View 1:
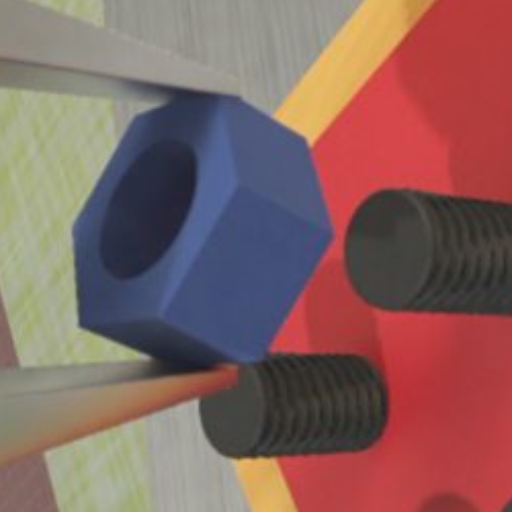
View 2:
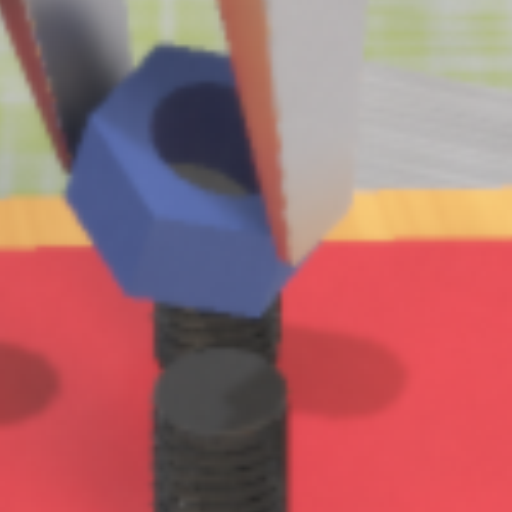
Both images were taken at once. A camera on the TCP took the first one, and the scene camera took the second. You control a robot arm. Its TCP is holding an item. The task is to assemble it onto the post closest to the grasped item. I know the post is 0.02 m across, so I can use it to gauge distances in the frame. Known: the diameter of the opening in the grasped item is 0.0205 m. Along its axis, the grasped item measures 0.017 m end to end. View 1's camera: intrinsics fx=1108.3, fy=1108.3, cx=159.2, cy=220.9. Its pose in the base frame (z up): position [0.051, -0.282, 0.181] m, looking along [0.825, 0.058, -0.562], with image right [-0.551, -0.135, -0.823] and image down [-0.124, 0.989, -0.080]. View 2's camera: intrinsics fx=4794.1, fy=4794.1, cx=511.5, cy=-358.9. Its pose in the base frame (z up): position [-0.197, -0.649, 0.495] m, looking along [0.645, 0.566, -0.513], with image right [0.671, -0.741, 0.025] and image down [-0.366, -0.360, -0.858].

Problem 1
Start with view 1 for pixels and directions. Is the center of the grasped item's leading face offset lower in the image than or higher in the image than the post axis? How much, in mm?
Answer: 2.7 mm lower

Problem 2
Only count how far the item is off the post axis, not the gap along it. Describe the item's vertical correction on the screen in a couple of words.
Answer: Move it up

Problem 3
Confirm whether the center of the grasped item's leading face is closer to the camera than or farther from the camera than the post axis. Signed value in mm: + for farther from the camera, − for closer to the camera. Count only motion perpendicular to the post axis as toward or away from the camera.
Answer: -2.3

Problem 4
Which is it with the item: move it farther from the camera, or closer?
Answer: Move it farther from the camera, 2.3 mm.

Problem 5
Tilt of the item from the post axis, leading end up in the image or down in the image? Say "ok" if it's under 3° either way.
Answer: down

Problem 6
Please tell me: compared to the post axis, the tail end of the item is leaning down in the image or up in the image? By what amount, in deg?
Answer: 18° up
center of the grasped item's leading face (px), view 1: (241, 254)
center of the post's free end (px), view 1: (383, 248)
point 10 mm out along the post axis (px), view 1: (336, 244)
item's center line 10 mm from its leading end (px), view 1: (186, 227)
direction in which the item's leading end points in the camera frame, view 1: [0.77, 0.38, 0.51]
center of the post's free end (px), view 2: (220, 388)
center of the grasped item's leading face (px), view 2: (193, 220)
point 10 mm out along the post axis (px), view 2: (219, 333)
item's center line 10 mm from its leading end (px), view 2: (210, 172)
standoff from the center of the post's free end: 30.0 mm
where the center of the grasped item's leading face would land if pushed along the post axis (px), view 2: (195, 388)
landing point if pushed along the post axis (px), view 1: (392, 266)

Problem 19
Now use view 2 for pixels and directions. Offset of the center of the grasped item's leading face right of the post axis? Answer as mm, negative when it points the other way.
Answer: -3.5

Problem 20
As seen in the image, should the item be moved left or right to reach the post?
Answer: Right
